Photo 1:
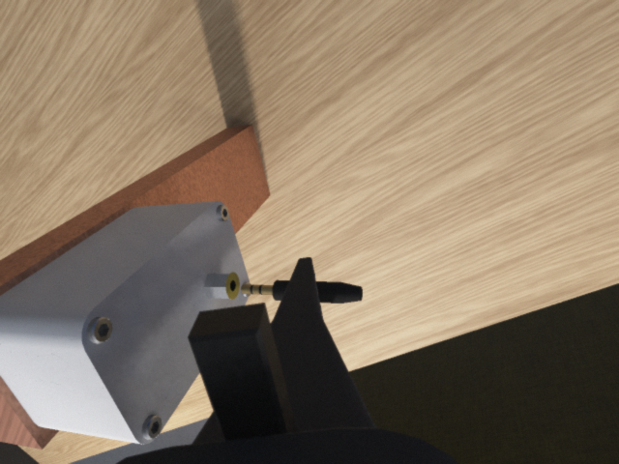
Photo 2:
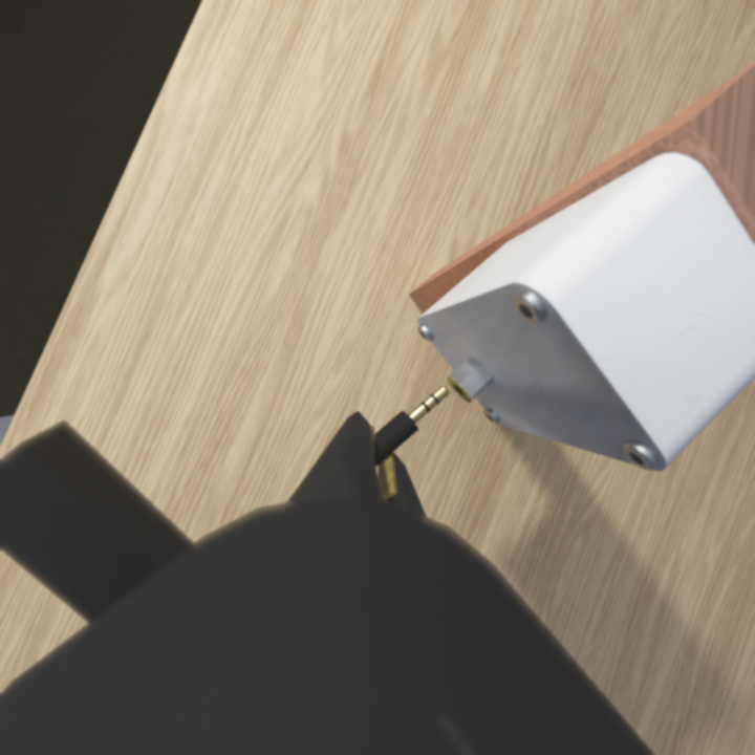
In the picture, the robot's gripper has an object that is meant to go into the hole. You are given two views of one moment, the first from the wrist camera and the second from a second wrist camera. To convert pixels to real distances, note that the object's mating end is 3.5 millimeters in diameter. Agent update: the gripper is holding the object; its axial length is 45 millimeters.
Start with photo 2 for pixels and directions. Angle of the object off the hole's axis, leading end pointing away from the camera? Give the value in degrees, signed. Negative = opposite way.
1

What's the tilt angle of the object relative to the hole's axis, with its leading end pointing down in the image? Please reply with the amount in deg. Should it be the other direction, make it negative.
1

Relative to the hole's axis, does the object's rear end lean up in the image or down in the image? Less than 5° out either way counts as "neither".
neither

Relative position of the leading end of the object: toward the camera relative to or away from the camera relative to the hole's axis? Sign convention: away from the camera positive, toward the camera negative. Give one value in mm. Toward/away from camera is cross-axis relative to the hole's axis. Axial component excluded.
0.6
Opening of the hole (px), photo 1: (232, 285)
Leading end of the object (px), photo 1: (242, 288)
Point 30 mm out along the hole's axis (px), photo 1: (309, 286)
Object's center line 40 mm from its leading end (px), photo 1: (346, 293)
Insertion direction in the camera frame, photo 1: [-0.94, 0.04, 0.34]
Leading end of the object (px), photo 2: (446, 389)
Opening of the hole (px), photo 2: (459, 389)
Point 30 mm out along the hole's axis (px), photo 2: (381, 458)
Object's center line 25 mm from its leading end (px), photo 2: (381, 445)
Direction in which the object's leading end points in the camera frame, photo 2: [0.76, -0.63, 0.15]
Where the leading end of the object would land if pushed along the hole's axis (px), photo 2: (452, 383)
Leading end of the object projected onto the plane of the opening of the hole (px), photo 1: (236, 288)

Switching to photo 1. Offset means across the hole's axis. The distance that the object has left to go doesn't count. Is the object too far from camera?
Yes
